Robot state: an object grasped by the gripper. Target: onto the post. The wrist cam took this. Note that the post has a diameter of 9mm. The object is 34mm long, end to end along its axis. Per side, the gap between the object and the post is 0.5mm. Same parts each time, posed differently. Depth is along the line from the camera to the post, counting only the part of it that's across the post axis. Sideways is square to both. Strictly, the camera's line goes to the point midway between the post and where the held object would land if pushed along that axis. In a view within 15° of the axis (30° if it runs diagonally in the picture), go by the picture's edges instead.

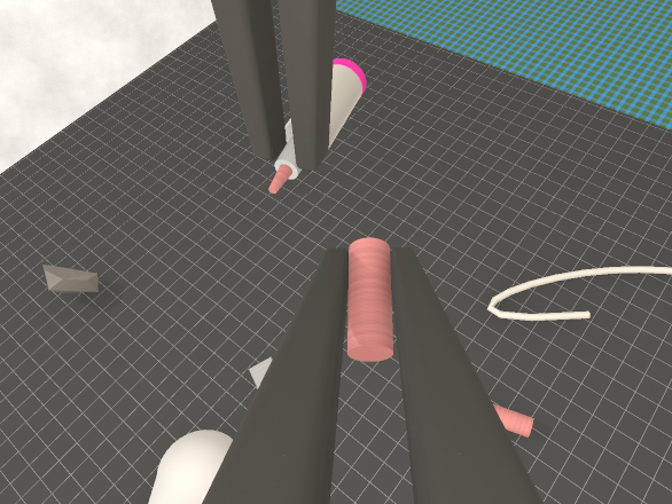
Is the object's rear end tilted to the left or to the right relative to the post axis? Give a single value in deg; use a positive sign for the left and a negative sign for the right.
-21
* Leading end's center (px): [369, 248]

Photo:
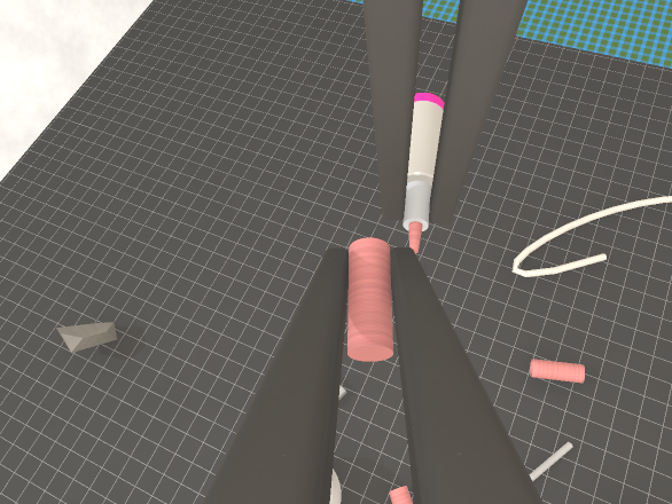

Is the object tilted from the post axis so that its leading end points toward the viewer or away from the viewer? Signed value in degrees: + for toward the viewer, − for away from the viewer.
0

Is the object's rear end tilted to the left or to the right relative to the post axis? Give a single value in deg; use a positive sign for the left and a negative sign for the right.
-6

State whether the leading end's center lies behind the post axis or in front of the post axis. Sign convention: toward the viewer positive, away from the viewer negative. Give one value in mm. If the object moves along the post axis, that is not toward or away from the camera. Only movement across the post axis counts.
+3.1
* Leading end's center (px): [369, 248]

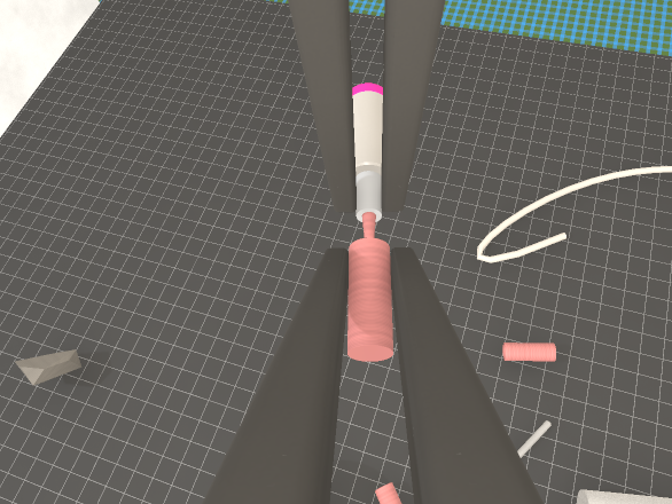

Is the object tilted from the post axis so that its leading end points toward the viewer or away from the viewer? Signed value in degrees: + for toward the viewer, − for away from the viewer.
0

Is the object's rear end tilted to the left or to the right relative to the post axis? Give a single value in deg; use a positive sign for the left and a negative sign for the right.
0

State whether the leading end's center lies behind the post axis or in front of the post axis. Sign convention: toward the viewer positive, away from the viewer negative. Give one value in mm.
0.0
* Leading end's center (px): [369, 248]

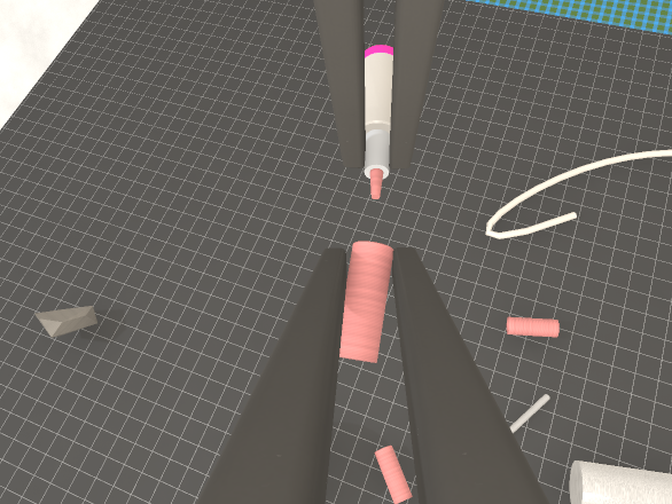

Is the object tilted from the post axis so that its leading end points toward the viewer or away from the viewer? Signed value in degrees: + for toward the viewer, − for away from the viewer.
+17

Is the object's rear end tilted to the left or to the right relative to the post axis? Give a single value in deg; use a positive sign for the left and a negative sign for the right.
+6

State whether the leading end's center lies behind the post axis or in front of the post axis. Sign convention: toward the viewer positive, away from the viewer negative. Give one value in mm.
+0.4
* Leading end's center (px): [373, 246]

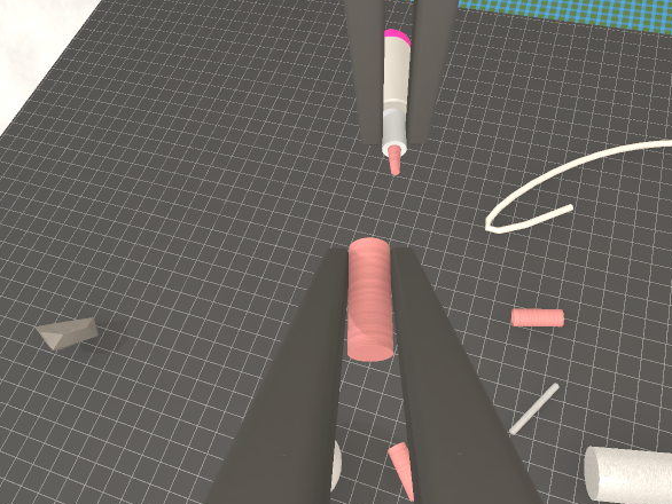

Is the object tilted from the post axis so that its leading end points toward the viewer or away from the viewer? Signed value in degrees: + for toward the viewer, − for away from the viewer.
0

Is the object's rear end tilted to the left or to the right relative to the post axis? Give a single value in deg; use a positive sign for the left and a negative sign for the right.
0

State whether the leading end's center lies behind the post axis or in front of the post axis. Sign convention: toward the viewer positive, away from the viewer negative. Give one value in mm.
-3.9
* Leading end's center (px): [369, 248]

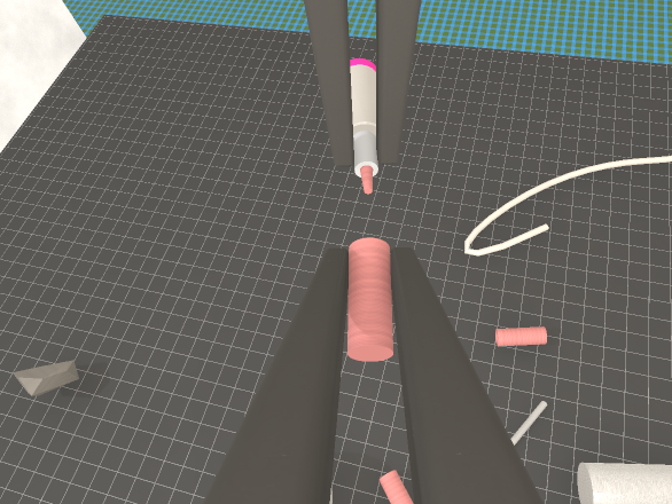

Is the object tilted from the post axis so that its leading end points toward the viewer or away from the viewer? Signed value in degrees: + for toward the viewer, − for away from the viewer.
+4

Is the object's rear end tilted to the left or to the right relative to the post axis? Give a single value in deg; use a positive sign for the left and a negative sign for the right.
+3

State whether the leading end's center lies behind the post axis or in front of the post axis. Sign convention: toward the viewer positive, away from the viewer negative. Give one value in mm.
+0.8
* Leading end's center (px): [369, 248]

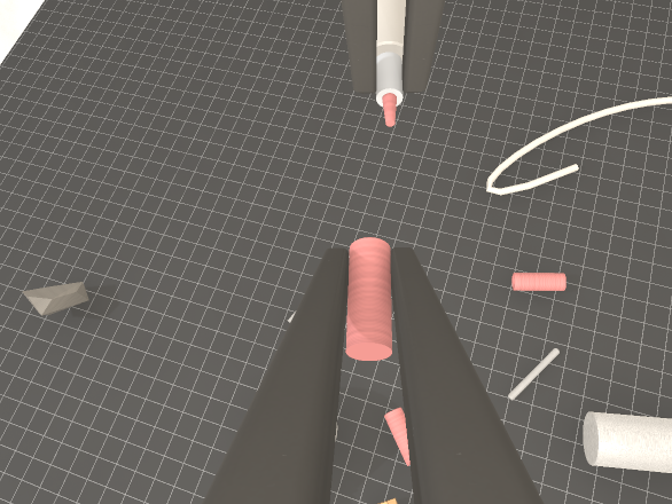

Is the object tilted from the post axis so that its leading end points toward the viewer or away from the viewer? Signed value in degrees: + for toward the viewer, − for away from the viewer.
-6

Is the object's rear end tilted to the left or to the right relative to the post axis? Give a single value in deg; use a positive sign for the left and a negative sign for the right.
+1

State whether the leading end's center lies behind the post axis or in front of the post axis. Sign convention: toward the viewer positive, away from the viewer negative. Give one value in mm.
-20.7
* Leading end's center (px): [369, 248]

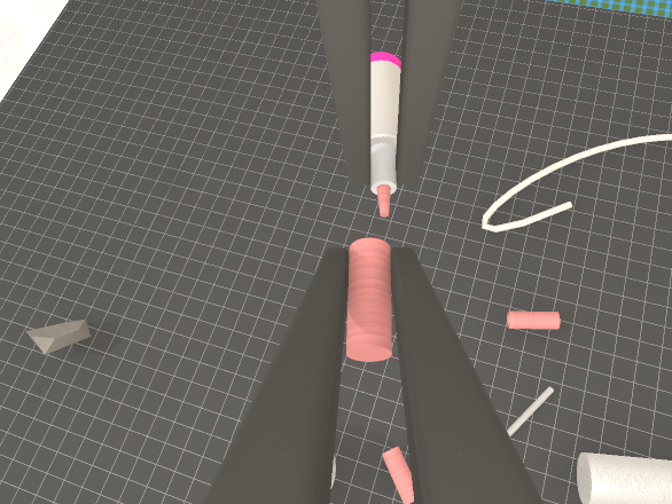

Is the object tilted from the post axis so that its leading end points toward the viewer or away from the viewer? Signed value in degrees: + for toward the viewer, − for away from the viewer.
-3

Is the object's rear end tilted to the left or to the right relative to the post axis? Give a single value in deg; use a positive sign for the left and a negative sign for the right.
+1

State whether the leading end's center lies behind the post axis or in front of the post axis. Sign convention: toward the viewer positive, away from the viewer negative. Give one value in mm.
-2.7
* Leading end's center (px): [369, 248]
